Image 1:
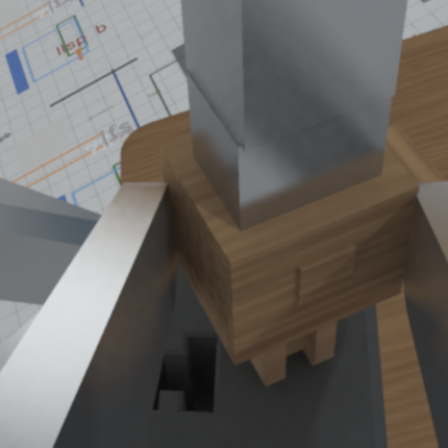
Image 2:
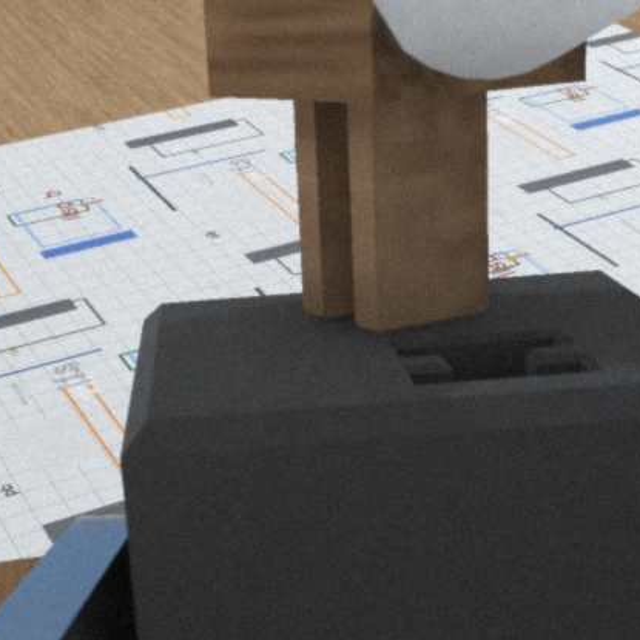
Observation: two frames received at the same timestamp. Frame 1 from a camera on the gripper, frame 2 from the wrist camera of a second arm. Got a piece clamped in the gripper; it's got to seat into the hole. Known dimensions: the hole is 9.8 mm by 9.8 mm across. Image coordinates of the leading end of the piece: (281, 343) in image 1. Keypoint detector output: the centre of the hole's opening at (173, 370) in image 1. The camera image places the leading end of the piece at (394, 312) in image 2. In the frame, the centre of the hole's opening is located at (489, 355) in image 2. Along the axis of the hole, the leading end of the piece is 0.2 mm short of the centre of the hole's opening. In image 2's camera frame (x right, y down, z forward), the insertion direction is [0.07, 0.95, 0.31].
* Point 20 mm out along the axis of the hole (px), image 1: (158, 268)
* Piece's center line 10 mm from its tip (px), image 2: (390, 159)
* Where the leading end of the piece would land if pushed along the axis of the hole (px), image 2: (394, 315)
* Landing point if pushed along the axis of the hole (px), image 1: (281, 344)
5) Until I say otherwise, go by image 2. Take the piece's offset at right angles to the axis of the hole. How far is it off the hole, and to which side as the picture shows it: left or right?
6 mm to the left
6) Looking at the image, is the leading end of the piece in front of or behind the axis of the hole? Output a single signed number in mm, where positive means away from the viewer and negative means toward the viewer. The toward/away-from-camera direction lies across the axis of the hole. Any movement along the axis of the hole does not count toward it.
12
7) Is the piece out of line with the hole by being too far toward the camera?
No
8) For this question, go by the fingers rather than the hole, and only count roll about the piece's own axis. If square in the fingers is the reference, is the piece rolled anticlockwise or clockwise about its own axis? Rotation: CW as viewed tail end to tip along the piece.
Anticlockwise
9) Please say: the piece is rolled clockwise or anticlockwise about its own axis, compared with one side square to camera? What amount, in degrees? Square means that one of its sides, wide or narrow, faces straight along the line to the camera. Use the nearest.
35° anticlockwise
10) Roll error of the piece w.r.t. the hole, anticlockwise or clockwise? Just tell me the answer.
Anticlockwise
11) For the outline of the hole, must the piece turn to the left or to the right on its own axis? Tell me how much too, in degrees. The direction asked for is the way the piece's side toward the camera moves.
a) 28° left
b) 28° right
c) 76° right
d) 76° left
a
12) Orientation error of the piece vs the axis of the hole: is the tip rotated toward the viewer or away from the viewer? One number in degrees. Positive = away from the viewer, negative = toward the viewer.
-1
